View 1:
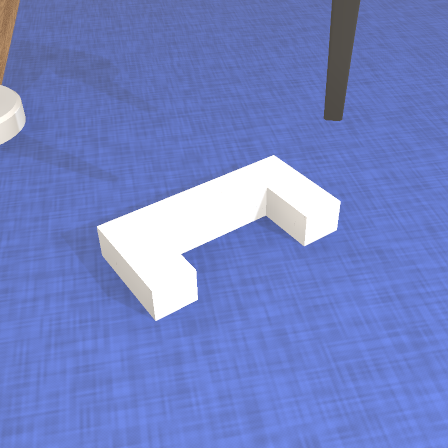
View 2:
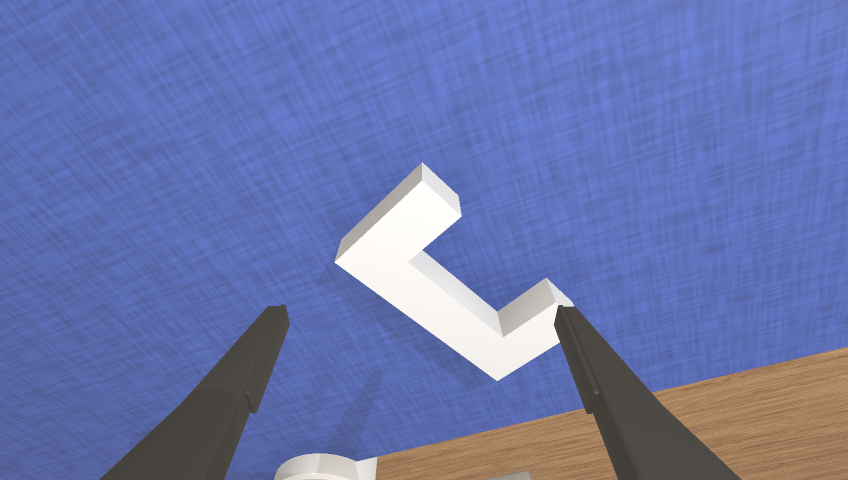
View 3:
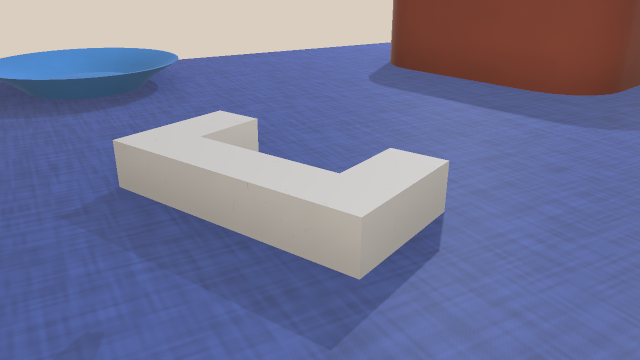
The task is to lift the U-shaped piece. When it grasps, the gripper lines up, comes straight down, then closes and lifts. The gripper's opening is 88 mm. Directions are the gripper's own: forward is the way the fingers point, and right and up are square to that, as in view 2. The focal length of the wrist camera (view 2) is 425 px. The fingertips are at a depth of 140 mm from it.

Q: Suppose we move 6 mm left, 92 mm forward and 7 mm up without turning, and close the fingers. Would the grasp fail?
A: Yes.

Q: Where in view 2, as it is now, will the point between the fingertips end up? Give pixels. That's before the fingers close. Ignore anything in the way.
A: (411, 179)

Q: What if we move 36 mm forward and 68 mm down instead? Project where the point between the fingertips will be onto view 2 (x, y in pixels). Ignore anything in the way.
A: (421, 369)

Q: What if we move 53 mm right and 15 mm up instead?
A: (593, 278)

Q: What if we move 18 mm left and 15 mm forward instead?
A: (370, 286)

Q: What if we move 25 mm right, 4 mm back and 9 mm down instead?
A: (495, 342)

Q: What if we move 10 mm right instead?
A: (451, 314)

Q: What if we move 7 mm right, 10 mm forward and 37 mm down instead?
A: (440, 367)

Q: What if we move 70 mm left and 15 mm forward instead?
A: (227, 285)
